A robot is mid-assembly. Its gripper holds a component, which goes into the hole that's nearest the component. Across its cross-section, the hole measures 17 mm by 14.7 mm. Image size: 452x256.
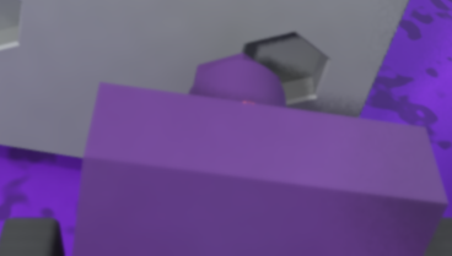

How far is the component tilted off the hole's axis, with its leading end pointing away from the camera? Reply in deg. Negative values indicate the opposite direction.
0
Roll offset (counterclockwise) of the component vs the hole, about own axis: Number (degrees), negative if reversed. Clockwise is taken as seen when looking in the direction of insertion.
3
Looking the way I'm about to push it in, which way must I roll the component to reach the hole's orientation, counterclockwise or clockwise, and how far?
Clockwise, 3°.
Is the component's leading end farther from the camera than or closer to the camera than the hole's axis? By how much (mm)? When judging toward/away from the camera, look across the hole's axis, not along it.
1.5 mm closer
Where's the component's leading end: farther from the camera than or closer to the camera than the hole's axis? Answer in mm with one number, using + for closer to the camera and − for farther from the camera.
1.5
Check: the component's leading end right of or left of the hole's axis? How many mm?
8.3 mm left
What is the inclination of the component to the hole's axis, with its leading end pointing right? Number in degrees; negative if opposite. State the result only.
0
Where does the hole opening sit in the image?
(281, 71)
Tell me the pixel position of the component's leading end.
(234, 87)
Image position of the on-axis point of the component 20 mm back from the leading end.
(234, 177)
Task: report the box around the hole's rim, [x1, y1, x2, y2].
[236, 35, 326, 105]
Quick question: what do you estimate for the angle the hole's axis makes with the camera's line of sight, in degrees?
40
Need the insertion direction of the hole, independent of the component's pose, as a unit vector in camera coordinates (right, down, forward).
[0.00, -0.53, 0.85]
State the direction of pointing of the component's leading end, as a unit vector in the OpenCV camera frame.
[0.00, -0.53, 0.85]
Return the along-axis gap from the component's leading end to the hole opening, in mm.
5.5
